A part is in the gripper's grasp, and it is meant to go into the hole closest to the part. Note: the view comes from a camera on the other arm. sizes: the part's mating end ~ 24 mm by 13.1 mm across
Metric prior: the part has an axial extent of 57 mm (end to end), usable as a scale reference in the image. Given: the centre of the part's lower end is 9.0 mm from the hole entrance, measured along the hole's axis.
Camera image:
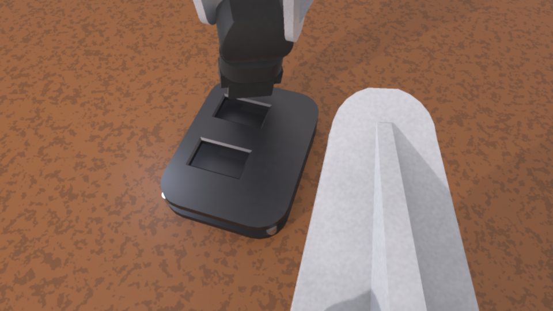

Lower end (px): (248, 88)
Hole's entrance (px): (242, 110)
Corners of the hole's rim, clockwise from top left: (224, 95), (269, 105), (260, 127), (213, 115)
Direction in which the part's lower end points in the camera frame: [-0.13, 0.44, 0.89]
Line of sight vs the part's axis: 36 degrees
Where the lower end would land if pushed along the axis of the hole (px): (249, 99)
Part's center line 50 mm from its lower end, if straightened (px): (241, 8)
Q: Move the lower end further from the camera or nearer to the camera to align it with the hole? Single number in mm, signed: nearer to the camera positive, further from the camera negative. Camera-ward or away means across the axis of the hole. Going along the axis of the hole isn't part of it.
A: 8.1
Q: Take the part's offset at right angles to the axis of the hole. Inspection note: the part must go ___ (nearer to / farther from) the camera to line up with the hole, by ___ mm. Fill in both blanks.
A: Nearer to, 8.1 mm
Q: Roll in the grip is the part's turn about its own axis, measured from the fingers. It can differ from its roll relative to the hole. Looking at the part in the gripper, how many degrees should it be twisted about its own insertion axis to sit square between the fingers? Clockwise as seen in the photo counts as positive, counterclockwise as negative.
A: 28°
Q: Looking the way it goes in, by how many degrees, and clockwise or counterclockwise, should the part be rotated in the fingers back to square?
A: It should be rotated 28° clockwise back to square.
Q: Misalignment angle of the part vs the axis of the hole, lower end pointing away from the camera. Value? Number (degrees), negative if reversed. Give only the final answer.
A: 9
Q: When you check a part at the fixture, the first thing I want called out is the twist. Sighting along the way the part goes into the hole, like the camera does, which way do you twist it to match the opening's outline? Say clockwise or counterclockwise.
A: clockwise
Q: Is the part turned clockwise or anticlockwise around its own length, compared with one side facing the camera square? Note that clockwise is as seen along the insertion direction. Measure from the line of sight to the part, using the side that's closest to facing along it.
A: Anticlockwise
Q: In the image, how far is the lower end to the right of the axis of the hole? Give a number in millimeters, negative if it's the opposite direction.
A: 4.8
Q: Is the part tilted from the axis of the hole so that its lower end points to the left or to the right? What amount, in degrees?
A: Left, 6 degrees
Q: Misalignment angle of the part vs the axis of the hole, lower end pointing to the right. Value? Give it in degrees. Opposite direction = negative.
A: -6
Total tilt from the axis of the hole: 11 degrees
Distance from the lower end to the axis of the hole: 9.4 mm
